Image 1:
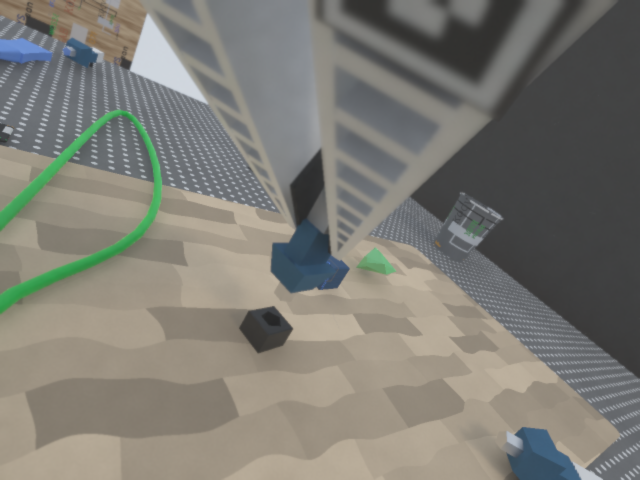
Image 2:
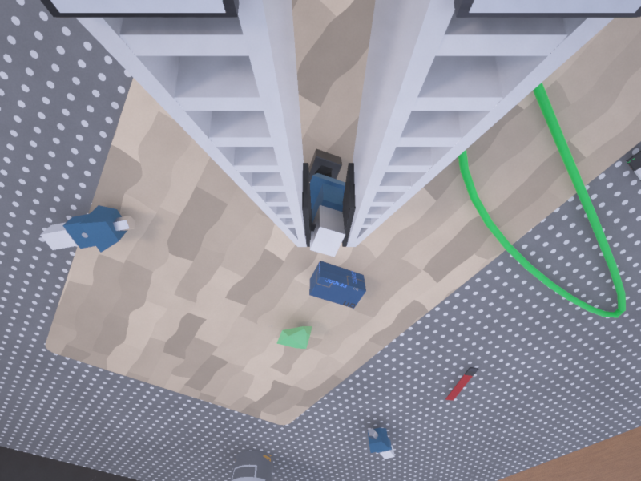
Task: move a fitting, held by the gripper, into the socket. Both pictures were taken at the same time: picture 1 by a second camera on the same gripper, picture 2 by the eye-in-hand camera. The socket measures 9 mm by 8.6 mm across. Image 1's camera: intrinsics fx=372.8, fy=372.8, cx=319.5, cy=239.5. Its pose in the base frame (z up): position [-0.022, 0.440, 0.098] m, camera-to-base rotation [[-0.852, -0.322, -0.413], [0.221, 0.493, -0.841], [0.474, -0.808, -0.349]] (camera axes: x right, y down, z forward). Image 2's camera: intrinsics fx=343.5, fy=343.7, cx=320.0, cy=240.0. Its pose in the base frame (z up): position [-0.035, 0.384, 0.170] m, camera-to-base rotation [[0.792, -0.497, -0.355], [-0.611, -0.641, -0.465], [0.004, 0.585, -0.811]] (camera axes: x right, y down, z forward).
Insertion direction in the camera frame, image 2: [0.00, -0.58, 0.81]
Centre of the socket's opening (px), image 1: (271, 319)
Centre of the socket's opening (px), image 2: (324, 173)
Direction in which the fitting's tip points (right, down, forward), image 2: [0.00, -0.58, 0.81]
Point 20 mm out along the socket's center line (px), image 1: (294, 281)
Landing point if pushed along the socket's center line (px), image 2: (325, 171)
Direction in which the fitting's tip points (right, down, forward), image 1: [-0.48, 0.80, 0.36]
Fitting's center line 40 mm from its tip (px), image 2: (327, 229)
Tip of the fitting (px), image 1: (282, 296)
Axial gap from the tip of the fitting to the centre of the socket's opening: 12.5 mm
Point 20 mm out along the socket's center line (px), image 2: (324, 192)
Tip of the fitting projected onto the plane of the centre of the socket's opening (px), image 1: (269, 319)
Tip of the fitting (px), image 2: (325, 182)
